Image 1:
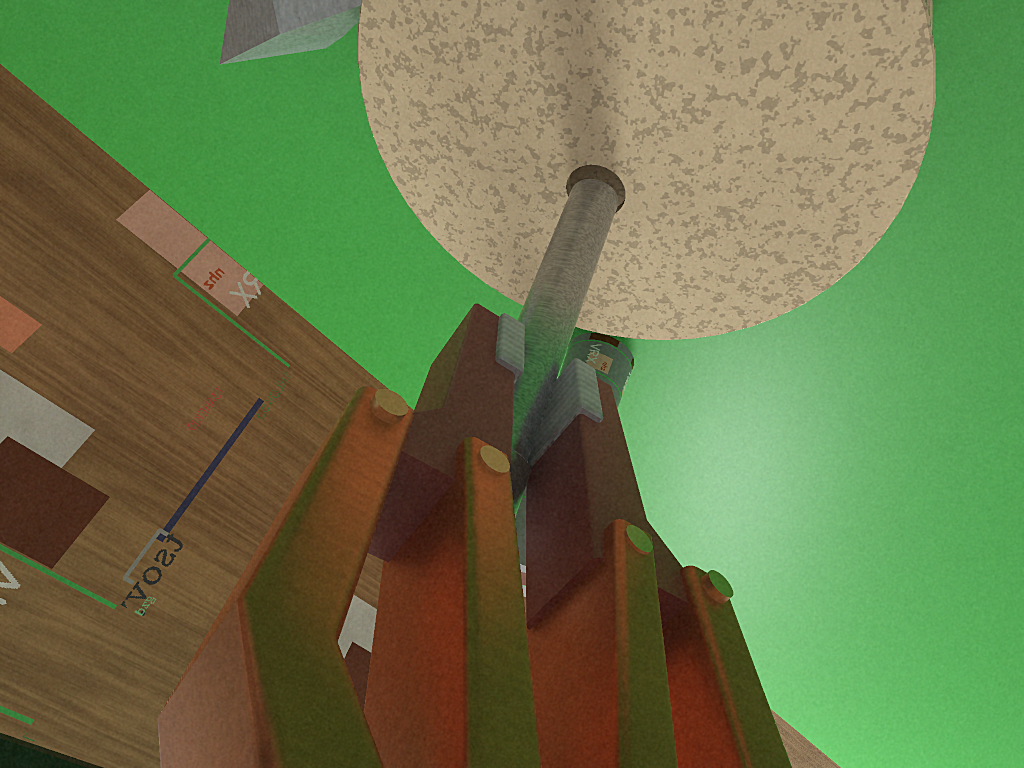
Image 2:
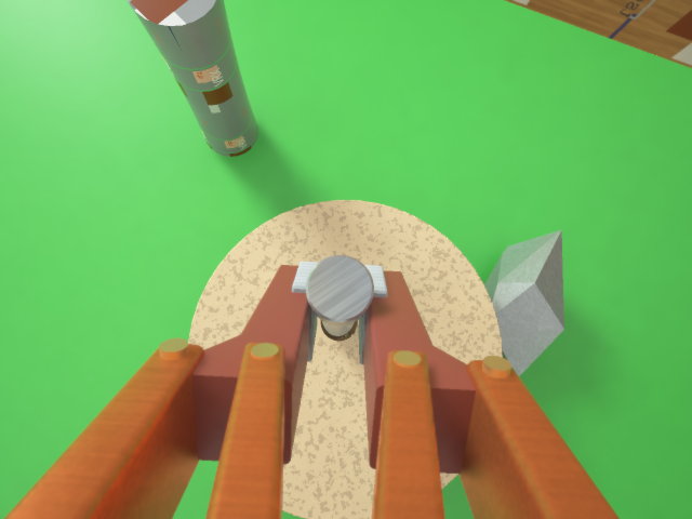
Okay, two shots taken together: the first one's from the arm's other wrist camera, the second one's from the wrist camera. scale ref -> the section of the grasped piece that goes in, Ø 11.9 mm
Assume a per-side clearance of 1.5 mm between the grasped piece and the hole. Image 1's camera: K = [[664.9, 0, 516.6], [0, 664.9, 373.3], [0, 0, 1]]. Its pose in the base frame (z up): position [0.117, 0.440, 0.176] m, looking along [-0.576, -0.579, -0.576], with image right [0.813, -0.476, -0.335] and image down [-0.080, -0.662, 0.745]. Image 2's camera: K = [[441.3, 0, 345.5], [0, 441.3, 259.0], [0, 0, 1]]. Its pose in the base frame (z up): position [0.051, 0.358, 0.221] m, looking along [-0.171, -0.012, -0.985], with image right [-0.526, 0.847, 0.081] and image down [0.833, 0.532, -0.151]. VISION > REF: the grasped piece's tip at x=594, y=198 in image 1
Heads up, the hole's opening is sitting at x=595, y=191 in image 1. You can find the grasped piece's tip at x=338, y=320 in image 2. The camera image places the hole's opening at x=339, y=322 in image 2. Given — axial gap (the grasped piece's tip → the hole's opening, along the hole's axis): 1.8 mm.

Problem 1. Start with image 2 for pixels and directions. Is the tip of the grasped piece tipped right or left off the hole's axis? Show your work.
Tip at x=338, y=320
50 mm back along its center line: x=338, y=306
If it were straight, that would be at x=349, y=318
The difference has a component of 10.2 px left
At about 3.5 px/mm, that's 10.2 / 3.5 = 2.9 mm
Its back end leans asin(2.9 / 50) = 3° that way, so its tip points right
So: right
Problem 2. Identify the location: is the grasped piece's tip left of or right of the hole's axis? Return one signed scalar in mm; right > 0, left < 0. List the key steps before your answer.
Tip at x=338, y=320, hole at x=339, y=322
Gap along the axis ≈ 1.8 mm
Pushed straight in, it lands at x=337, y=320
Its miss has a component of 1.4 px left
Scale that way ≈ 2.49 px/mm
Offset = 1.4 / 2.49 = 0.6 mm
So: -0.6
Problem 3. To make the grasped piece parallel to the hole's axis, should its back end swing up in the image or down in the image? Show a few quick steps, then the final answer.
Tip at x=338, y=320
50 mm back along its center line: x=338, y=306
If it were straight, that would be at x=349, y=318
The difference has a component of 12.2 px up in the image
At about 3.53 px/mm, that's 12.2 / 3.53 = 3.5 mm
Its back end leans asin(3.5 / 50) = 4° that way, so its tip points down in the image
So: down
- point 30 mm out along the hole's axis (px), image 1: x=558, y=273
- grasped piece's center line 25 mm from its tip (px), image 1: x=565, y=273
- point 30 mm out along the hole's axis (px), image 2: x=345, y=321
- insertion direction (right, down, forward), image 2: [-0.08, 0.15, 0.99]
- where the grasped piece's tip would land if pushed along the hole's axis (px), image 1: x=596, y=194
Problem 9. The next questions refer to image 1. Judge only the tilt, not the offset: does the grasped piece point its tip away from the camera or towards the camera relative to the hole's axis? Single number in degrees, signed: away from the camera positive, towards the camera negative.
-5
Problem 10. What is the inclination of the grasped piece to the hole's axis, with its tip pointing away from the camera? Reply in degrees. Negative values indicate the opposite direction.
-5
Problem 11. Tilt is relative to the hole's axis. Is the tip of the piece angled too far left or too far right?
Too far left
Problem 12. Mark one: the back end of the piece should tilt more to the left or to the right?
left
